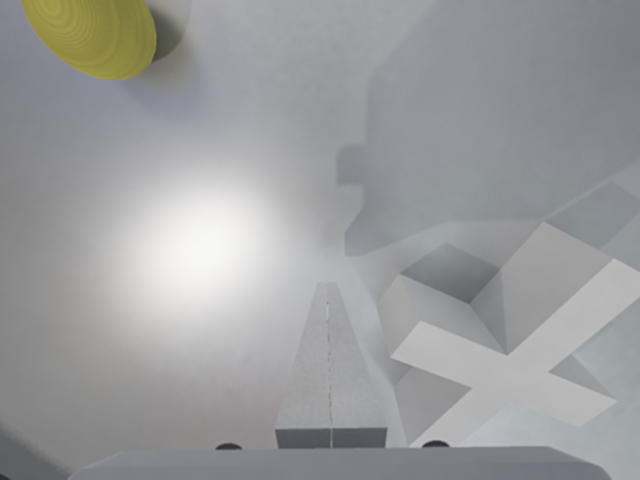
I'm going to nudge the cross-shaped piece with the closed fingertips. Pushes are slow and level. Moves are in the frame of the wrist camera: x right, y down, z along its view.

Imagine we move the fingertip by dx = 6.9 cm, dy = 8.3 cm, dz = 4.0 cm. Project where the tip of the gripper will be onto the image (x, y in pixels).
(444, 424)

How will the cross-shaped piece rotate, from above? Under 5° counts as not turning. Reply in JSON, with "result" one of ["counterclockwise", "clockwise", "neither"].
{"result": "counterclockwise"}
